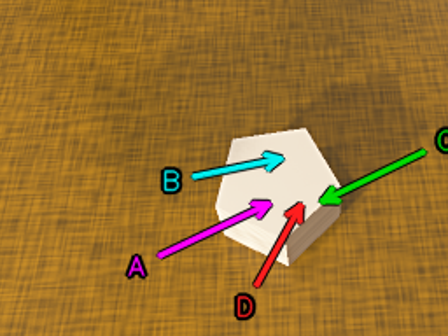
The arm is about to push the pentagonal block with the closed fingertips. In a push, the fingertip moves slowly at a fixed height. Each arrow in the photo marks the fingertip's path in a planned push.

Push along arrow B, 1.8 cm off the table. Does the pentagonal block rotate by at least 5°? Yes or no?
Yes
